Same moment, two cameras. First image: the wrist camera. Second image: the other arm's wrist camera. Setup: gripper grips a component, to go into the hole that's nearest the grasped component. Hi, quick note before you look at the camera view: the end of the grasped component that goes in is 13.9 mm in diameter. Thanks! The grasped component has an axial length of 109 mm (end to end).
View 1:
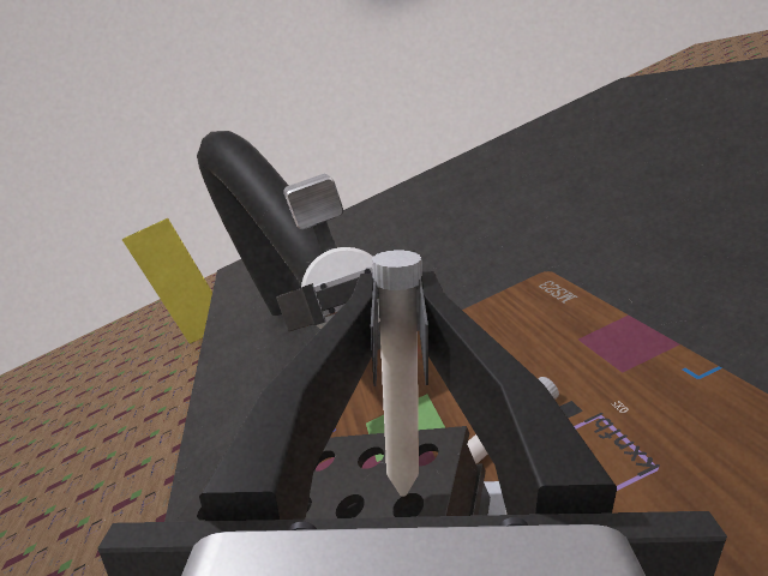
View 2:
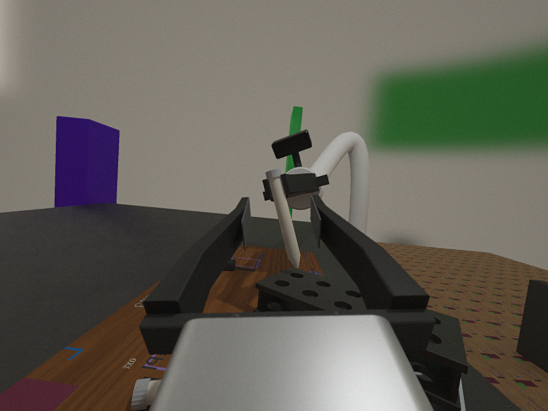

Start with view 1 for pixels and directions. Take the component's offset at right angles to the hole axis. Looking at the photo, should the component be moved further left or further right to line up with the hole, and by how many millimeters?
Further left, 0.9 mm
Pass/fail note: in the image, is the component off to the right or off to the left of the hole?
Off to the right
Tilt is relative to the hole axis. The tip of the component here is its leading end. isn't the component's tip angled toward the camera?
no
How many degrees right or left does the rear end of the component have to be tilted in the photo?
19.0° left.
